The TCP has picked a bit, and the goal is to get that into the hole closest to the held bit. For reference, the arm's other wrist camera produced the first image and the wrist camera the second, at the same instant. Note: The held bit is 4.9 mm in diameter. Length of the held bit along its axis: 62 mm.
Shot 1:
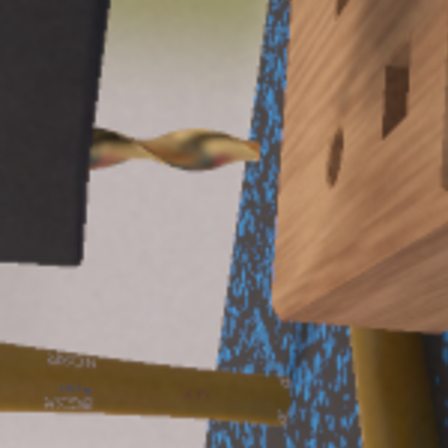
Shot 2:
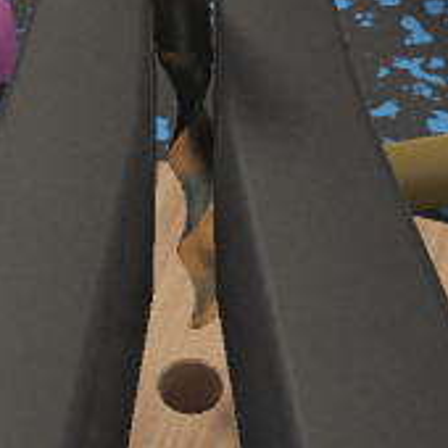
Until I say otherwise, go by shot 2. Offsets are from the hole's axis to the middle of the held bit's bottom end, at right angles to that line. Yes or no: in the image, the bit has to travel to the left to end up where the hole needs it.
Yes
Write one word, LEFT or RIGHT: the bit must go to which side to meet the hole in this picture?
LEFT
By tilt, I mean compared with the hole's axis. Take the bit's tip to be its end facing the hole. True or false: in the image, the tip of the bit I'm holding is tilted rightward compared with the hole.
True
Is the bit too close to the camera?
No.
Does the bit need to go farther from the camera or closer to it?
Closer to the camera, by 2.5 mm.
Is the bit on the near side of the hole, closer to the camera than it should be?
No
